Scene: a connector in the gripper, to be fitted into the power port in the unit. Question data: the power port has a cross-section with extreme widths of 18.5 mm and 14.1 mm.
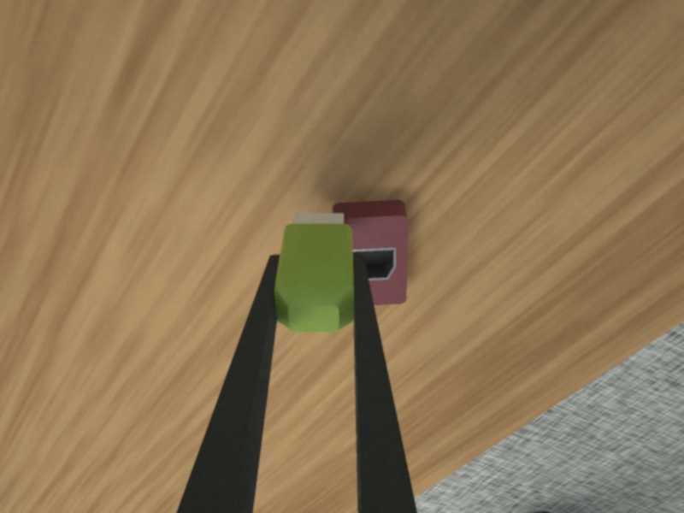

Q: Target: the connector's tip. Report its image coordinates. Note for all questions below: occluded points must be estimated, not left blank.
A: [319, 228]
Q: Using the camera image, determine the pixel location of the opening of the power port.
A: [370, 264]
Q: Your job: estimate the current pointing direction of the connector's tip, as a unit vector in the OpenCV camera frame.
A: [0.00, -0.60, 0.80]
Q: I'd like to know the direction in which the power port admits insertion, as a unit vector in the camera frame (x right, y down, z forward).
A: [0.00, -0.60, 0.80]
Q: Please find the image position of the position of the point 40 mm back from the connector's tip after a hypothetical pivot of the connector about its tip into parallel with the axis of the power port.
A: [315, 300]
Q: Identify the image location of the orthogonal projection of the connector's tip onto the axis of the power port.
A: [371, 273]
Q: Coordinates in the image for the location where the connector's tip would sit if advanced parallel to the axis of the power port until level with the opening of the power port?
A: [320, 220]
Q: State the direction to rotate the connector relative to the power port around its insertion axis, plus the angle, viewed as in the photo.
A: counterclockwise, 3°
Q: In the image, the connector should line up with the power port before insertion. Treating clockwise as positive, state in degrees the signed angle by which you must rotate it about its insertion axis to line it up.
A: -3°
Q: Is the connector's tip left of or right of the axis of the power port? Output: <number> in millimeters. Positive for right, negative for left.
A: -19.6
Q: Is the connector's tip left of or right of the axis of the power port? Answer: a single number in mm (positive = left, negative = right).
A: 19.6
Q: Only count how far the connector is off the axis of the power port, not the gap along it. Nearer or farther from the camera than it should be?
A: nearer
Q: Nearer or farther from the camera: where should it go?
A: farther
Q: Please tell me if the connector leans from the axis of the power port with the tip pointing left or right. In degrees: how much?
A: 0°
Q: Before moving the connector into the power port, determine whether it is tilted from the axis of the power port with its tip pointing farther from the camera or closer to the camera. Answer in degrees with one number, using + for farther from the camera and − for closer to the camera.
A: 0
